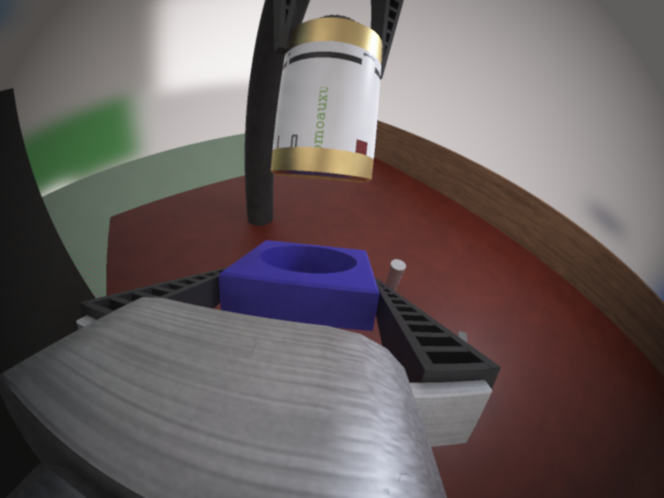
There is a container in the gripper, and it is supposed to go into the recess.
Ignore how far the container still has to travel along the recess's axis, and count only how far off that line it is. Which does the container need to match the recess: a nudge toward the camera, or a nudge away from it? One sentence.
It needs a nudge away from the camera.
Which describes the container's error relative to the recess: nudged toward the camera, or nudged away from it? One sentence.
It's nudged toward the camera.
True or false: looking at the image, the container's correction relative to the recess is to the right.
False
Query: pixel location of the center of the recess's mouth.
(308, 257)
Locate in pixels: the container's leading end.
(320, 178)
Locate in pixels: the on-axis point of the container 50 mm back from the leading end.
(328, 98)
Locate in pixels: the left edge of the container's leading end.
(274, 174)
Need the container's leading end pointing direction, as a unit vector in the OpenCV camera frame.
[-0.09, 0.97, 0.23]
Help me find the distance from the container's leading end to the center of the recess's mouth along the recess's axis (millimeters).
51.5 mm
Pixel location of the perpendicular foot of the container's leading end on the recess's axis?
(315, 177)
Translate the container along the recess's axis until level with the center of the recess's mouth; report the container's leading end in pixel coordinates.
(313, 261)
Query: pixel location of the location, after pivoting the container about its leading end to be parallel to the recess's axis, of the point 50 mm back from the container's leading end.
(328, 98)
